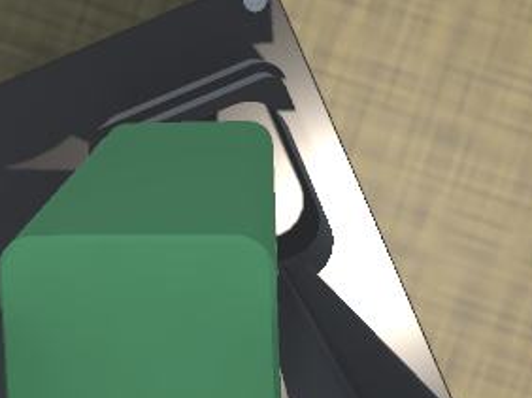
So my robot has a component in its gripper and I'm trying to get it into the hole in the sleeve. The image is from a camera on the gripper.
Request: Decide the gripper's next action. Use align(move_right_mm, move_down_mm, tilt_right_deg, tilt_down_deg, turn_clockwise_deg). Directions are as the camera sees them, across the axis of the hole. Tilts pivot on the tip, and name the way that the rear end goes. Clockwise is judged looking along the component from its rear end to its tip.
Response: align(5.4, 4.9, 4, -5, -21)

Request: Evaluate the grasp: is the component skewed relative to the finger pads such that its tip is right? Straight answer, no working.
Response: Yes

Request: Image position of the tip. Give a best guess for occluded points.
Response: [191, 203]

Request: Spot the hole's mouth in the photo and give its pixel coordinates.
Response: [222, 211]

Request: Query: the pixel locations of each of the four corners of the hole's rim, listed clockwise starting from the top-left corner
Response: [99, 161], [272, 88], [347, 263], [172, 334]

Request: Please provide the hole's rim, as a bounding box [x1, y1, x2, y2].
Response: [99, 88, 347, 334]

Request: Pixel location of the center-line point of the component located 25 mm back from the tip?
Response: [175, 254]

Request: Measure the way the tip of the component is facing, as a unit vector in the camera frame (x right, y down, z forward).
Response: [0.14, -0.08, 0.99]

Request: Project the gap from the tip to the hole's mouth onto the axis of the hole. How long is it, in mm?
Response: Unclear from nearly end-on: probably 10 to 28 mm. A look from the side would settle it.

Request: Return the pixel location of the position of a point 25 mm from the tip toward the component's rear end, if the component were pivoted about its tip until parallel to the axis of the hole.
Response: [190, 237]

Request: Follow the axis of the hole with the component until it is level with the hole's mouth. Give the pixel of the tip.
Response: [191, 183]

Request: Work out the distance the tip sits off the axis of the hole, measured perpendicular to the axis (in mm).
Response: 7 mm
